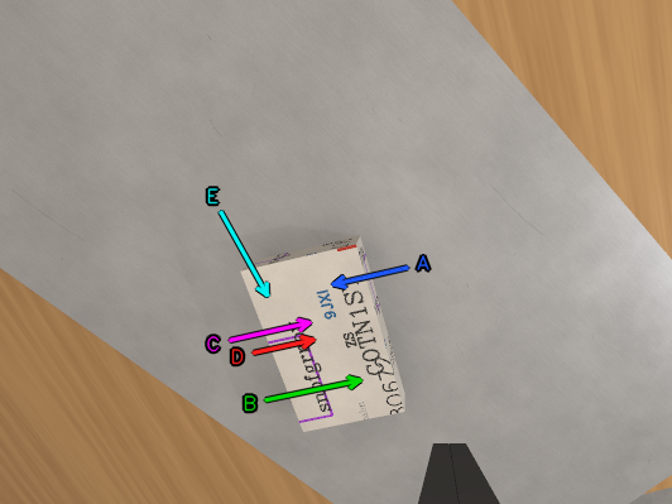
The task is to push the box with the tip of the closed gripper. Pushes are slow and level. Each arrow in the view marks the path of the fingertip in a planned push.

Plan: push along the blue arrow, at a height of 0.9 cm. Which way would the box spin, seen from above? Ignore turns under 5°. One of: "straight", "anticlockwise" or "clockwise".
anticlockwise
